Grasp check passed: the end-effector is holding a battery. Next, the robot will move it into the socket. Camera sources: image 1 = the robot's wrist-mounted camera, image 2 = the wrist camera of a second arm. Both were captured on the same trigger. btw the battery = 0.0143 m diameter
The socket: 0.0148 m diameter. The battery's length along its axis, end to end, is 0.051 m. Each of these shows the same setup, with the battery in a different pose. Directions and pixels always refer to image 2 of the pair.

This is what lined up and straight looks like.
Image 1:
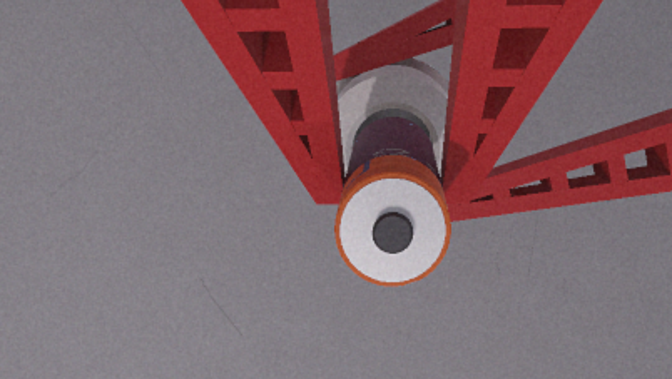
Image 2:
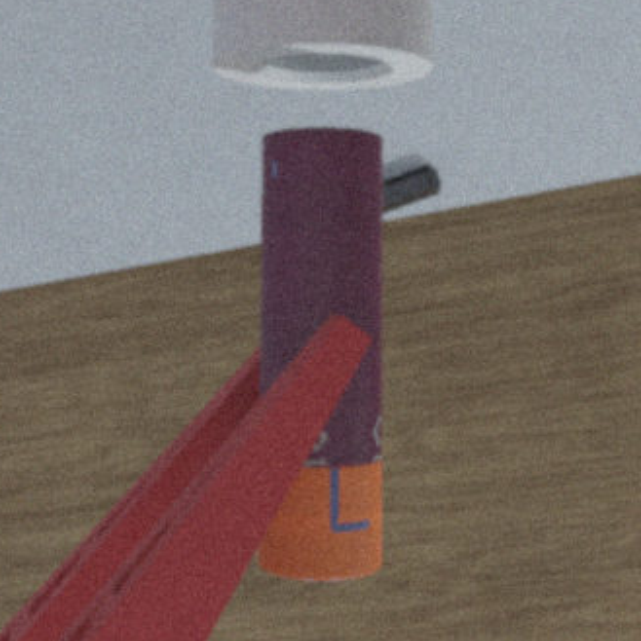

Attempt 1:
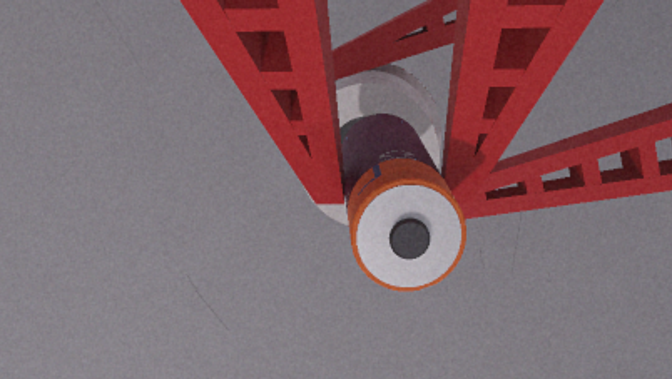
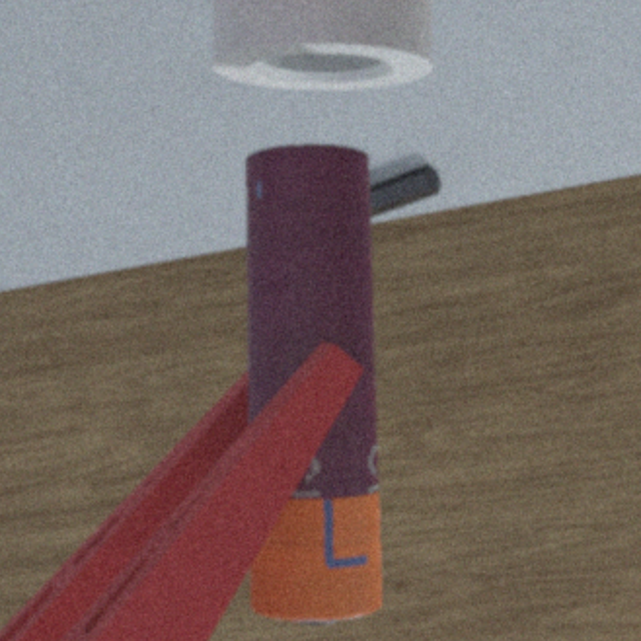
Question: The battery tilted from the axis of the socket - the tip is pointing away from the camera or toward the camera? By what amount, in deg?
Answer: Away, 4.3°

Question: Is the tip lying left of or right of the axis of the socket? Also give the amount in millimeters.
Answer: Left, 1.7 mm

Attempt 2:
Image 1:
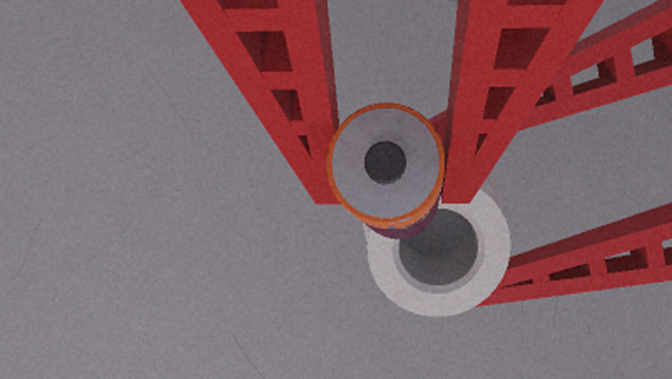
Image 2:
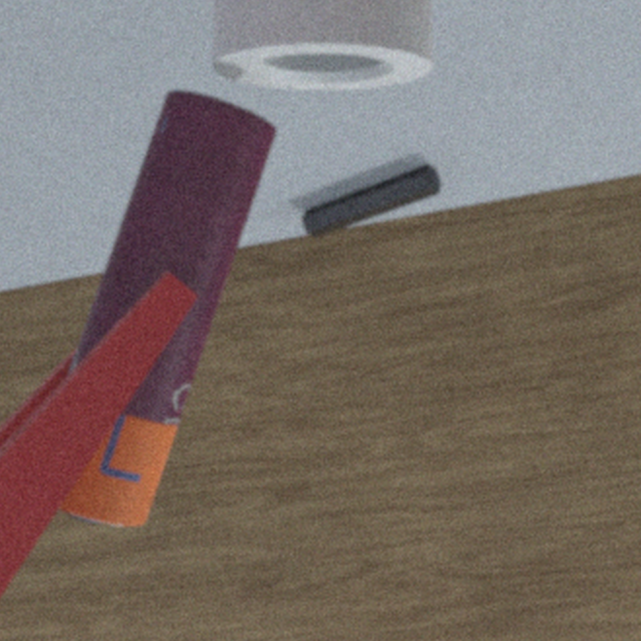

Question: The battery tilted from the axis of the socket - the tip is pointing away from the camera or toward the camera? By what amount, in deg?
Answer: Away, 2.0°

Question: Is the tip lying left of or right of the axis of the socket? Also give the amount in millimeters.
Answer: Left, 12.0 mm
